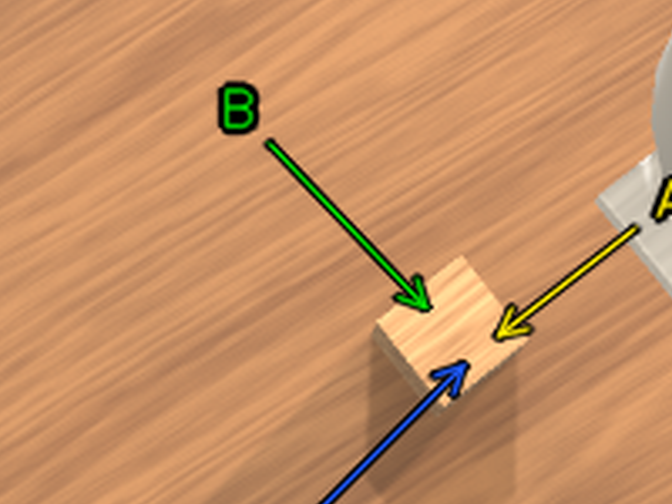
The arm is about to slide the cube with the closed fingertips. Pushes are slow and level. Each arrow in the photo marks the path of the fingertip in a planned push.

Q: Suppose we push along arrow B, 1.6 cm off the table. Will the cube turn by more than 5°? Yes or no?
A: No
